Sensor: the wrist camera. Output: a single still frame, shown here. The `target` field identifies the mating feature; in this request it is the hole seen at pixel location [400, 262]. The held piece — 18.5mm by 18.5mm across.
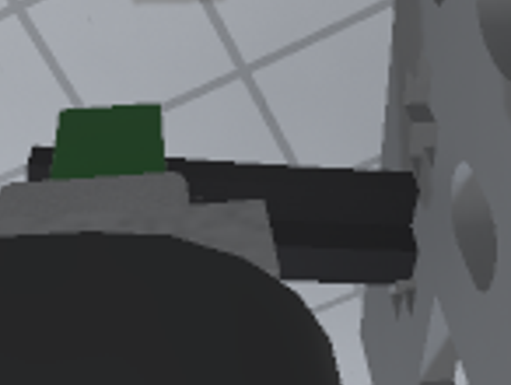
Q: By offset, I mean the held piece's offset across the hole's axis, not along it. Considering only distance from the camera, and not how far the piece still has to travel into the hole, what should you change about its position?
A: Move it farther from the camera

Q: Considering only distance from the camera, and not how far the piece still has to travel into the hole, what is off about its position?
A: It is too close to the camera

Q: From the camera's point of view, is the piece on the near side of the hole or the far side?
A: The near side.

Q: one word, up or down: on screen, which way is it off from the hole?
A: up

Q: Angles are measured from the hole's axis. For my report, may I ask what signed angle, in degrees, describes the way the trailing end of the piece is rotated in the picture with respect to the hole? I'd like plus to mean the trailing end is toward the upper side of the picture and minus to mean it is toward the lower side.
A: +6°
